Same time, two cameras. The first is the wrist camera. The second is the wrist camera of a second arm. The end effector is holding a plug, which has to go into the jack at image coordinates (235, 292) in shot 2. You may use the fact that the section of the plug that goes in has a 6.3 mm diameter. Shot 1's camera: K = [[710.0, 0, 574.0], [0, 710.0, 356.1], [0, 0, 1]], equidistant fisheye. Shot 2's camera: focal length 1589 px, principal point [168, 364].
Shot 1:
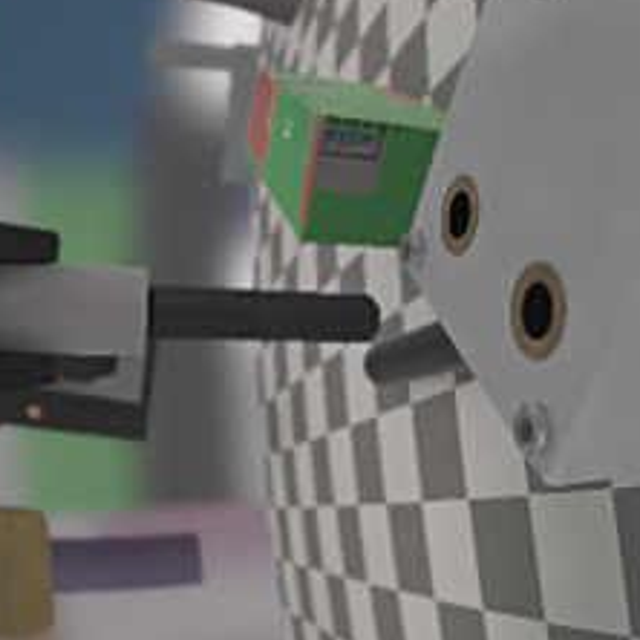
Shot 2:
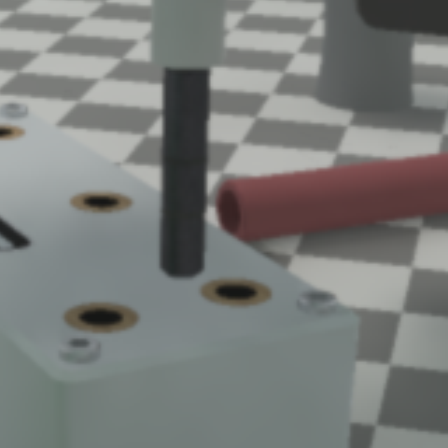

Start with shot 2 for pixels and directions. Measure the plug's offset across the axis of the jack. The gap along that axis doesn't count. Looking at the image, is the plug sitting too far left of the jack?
Yes
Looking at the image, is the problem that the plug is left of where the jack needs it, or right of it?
It's left of it.
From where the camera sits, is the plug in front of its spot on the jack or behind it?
in front
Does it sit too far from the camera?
No.
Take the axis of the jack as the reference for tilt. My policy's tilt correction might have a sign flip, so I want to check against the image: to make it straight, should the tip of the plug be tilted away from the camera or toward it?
The tip should be tilted away from the camera.
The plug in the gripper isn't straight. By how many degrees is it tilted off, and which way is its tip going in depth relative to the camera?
2.2°, tip toward the camera
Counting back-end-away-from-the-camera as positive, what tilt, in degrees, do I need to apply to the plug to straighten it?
-2.2 degrees
